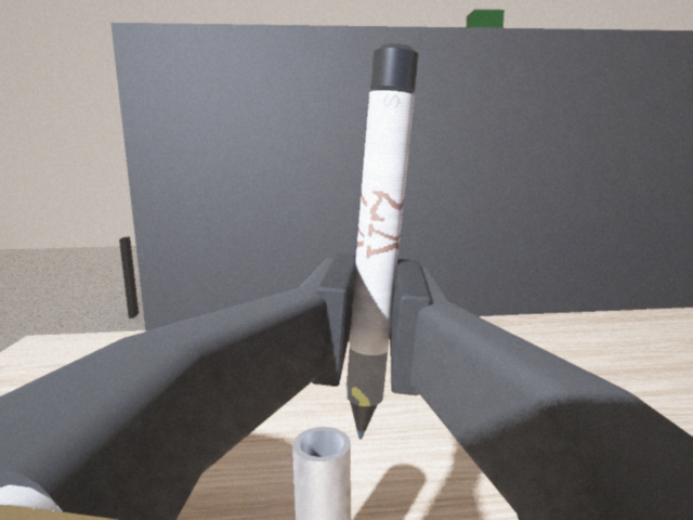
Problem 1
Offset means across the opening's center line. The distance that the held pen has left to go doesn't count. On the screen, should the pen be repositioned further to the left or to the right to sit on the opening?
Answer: It should be repositioned further to the left.

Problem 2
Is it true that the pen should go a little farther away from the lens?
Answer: Yes

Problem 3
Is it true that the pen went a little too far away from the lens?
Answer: No

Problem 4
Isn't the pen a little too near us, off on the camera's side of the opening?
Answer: Yes

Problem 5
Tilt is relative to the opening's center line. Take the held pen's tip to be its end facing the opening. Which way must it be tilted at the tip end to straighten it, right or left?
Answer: right

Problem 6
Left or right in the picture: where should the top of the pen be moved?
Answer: Left

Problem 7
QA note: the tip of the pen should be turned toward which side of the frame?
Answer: Right
